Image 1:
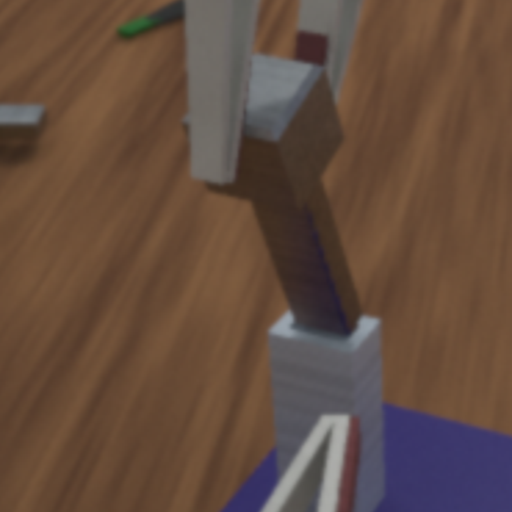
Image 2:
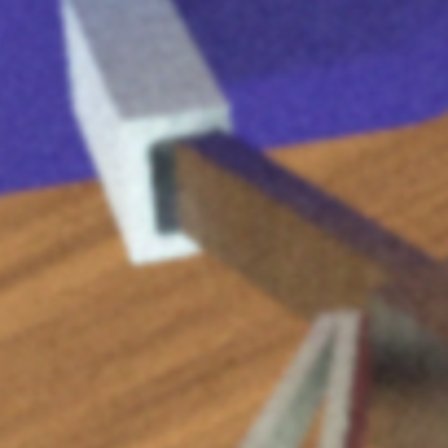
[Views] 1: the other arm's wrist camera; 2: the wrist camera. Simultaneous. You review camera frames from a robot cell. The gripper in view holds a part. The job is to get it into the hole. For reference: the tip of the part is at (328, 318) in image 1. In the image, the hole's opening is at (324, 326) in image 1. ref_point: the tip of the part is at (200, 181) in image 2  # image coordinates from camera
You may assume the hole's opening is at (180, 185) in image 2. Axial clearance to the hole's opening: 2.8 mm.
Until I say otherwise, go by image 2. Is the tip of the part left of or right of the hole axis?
Right
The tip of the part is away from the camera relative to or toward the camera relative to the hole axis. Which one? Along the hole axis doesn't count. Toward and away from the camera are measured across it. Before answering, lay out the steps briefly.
Image 2: tip at (200, 181), hole at (180, 185)
Image 1: tip at (328, 318), hole at (324, 326)
Let g be the gap along the axis, d the offset away from image 2's camera, and s the offset to the right in image 2
s ≈ 1.8 mm
In image 2 it looks 0.4 mm out along the axis: 0.49 g + 0.87 d - 0.01 s = 0.4
In image 1 it looks 1.2 mm out along the axis: 0.83 g + 0.11 d - 0.55 s = 1.2
Solving: g = 2.8 mm, d = -1.1 mm
Answer: Toward
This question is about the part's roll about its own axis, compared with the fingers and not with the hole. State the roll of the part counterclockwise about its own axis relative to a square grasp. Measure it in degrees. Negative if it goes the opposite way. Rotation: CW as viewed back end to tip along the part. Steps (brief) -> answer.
Across its tip, its midline runs from (175, 190) to (225, 172)
Square in the fingers, that would run from (175, 190) to (225, 172)
So it's rolled about 0°
Answer: 0
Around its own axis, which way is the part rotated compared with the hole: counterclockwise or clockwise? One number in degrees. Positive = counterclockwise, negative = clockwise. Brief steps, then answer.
Across its tip, its midline runs from (175, 190) to (225, 172)
Matched to the hole, that would run from (175, 190) to (225, 171)
So it's rolled about 1° clockwise
Answer: -1
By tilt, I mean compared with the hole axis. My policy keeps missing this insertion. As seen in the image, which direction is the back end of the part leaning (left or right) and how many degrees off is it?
Right, 19 degrees
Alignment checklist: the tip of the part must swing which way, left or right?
right
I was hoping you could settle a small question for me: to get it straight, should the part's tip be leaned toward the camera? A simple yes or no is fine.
No
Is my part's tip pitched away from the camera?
No.
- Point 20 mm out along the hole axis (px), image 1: (319, 216)
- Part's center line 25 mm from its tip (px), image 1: (293, 213)
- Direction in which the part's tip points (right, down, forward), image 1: [0.13, 0.67, 0.73]
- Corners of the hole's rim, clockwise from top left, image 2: (146, 140), (206, 130), (214, 228), (155, 239)
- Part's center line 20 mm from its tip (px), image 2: (328, 264)
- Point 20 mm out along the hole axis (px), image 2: (228, 288)
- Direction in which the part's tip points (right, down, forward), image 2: [-0.65, -0.30, 0.70]
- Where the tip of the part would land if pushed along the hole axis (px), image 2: (194, 167)
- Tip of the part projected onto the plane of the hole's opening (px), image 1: (329, 332)
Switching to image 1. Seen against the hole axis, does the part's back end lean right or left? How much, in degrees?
10 degrees left
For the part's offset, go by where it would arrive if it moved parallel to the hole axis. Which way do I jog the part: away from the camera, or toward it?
away
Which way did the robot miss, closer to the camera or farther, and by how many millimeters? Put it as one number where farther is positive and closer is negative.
-2.0 mm
